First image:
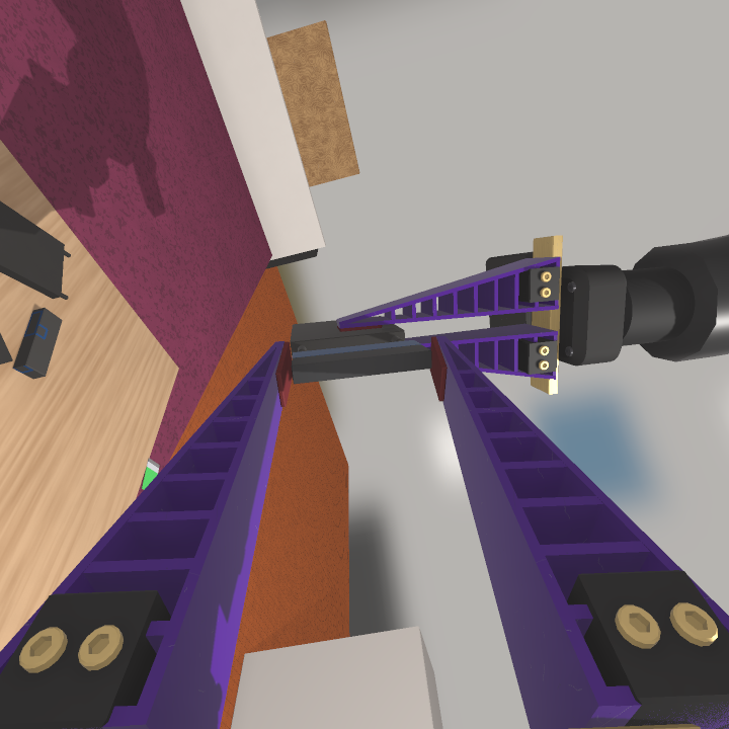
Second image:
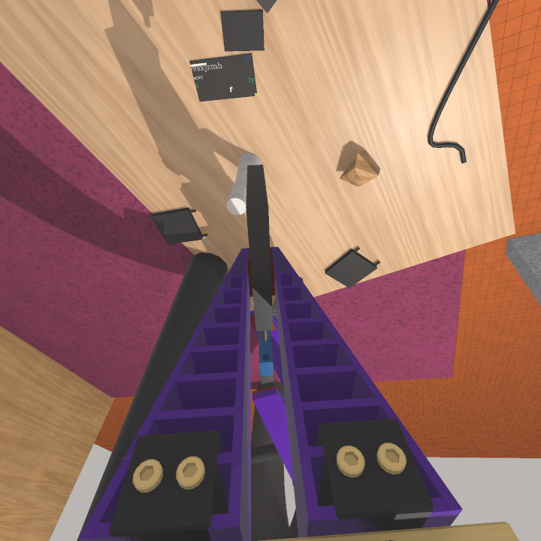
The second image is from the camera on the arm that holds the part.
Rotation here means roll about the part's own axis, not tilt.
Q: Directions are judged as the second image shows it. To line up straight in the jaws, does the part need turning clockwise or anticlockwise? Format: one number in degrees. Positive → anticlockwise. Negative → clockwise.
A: 0.0

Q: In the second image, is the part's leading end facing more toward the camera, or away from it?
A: Away
